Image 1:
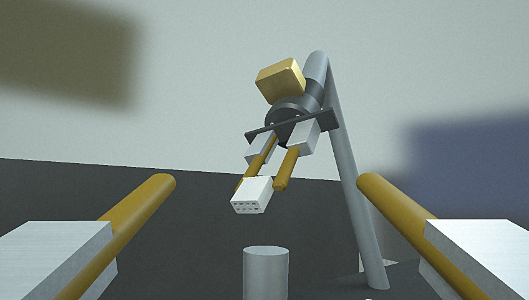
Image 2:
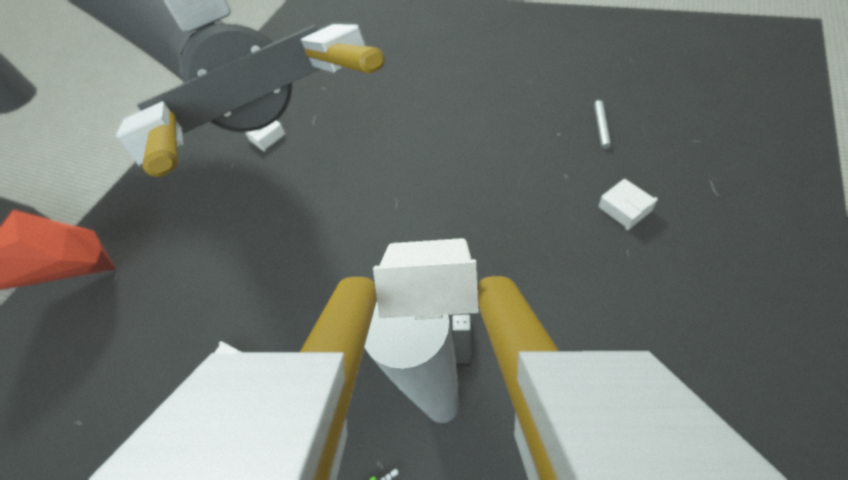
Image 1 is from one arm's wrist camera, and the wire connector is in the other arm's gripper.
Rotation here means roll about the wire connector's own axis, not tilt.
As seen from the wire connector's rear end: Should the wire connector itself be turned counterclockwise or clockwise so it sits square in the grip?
clockwise
